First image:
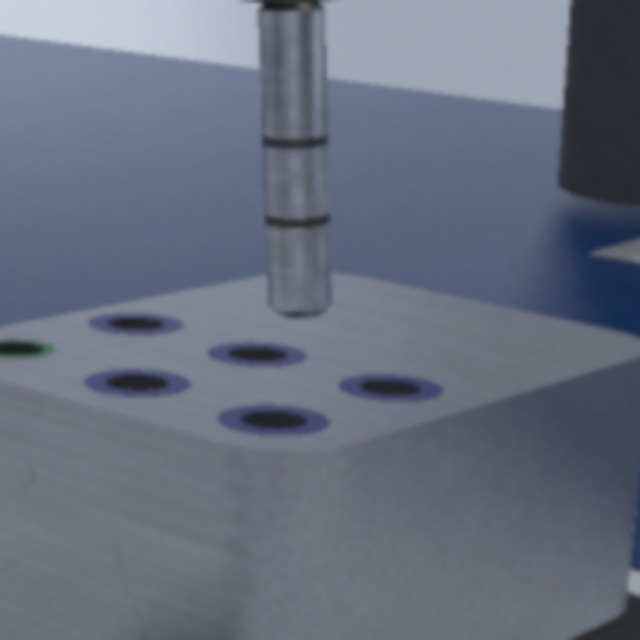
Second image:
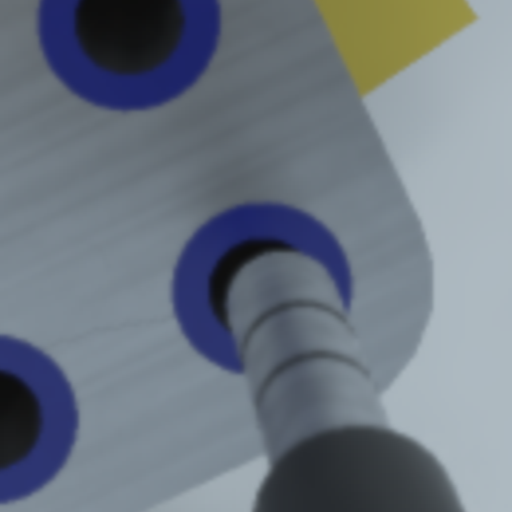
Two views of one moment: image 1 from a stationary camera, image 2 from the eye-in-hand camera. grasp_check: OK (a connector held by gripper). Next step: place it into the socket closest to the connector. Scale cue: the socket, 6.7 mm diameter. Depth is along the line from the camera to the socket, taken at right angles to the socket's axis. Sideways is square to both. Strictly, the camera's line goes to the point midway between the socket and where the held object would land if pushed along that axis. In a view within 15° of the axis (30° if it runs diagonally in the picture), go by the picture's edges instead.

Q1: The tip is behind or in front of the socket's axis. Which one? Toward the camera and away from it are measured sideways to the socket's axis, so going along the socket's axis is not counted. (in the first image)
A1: behind
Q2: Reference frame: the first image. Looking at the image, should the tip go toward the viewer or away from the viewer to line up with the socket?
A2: toward
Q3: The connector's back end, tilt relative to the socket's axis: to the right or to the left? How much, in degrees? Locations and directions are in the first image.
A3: left, 4 degrees
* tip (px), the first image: (300,313)
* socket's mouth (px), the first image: (273,420)
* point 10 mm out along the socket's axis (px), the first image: (277,321)
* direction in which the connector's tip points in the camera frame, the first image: [0.01, 0.94, 0.34]
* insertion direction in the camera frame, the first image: [-0.05, 0.95, 0.32]
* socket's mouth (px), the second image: (261,289)
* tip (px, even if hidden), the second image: (280,298)
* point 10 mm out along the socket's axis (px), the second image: (282,337)
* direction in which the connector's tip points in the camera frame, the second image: [0.01, -0.24, 0.97]
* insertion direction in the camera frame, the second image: [0.00, -0.17, 0.98]
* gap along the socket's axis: 11 mm
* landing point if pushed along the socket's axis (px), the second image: (259,250)
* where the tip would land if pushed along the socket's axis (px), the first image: (296,417)
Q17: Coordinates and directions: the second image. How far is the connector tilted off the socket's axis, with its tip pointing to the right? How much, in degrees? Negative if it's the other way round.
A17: +2
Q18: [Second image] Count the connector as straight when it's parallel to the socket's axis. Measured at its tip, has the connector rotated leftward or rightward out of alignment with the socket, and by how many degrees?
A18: Rightward, 2°
